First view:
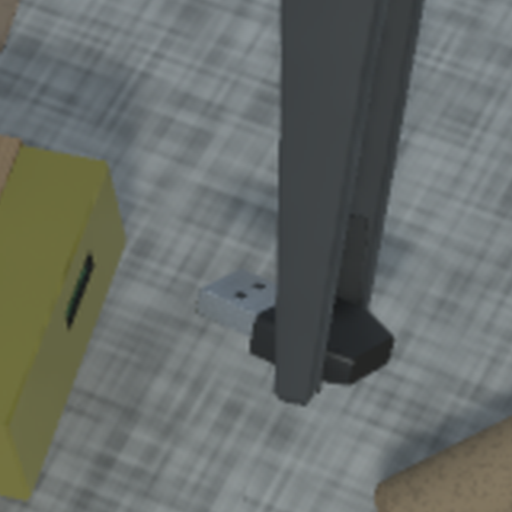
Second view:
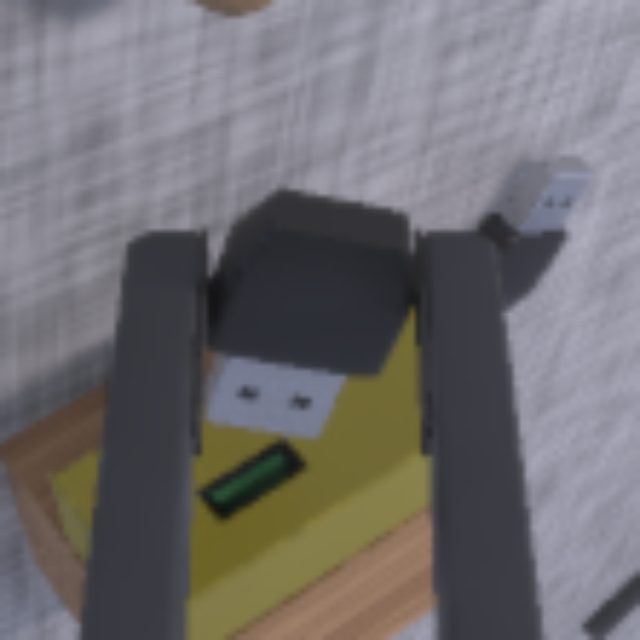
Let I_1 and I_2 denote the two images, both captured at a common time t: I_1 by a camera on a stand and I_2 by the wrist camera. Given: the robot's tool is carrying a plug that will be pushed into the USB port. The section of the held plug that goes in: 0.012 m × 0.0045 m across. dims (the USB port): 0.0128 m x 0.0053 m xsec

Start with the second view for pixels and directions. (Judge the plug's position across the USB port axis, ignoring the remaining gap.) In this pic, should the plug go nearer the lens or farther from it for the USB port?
Farther

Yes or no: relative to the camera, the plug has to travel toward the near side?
No

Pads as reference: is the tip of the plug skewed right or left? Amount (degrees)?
Left, 16°

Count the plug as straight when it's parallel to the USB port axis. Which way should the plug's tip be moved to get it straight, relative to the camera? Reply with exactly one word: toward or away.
away

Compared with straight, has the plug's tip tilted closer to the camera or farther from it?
Closer to the camera.

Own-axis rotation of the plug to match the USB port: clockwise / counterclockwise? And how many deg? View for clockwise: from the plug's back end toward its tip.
Counterclockwise, 36°
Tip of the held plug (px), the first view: [217, 289]
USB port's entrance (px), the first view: [79, 290]
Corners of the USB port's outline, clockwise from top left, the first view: [89, 248], [94, 266], [69, 332], [64, 314]
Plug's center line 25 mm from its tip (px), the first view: [349, 350]
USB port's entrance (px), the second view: [252, 479]
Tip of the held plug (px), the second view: [260, 414]
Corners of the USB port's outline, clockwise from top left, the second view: [194, 491], [283, 436], [310, 467], [220, 524]
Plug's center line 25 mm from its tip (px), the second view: [329, 250]
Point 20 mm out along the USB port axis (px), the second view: [246, 388]
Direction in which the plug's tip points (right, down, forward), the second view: [-0.27, 0.73, 0.62]
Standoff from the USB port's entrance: 23.4 mm
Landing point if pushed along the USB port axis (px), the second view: [266, 519]
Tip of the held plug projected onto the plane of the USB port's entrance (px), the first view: [78, 263]

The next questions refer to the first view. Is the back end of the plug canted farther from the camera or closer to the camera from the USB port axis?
Closer

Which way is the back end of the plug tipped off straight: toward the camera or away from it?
The back end is tipped toward the camera.
